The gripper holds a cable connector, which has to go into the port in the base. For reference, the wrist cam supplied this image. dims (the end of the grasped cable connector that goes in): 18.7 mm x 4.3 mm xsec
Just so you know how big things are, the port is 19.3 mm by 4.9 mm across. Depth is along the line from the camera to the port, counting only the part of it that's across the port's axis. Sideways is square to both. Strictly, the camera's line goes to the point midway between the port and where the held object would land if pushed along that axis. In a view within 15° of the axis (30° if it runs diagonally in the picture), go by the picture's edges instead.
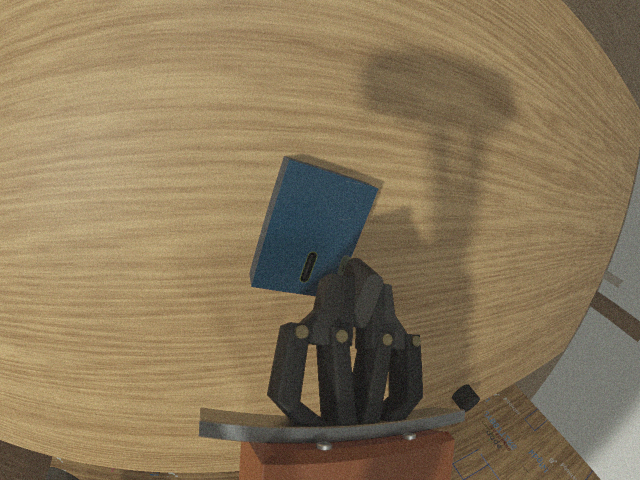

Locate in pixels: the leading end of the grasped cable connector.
(341, 273)

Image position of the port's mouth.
(308, 267)

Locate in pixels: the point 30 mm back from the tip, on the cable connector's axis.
(366, 301)

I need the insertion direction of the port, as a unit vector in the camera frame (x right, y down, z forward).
[-0.29, -0.40, 0.87]

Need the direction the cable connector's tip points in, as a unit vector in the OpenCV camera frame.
[-0.25, -0.25, 0.93]

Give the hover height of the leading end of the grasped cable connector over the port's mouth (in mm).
27.7 mm

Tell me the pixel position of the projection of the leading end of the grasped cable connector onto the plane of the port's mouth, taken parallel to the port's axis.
(323, 248)

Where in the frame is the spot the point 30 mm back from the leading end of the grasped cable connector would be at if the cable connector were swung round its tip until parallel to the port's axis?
(367, 311)

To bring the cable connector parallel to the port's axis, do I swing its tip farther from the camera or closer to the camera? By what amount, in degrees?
Closer, 9°

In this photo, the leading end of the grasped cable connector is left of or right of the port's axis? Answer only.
Right

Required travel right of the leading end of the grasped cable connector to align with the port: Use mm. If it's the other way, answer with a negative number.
-12.7

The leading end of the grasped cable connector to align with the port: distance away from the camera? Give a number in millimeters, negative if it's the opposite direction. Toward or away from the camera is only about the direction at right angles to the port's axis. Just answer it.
+5.2

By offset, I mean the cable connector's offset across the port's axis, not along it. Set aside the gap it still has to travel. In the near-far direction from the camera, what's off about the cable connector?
It's too near the camera.

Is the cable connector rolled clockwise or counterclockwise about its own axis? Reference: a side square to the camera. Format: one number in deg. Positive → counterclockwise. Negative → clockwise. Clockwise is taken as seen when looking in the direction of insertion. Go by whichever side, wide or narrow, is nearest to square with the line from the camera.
+33
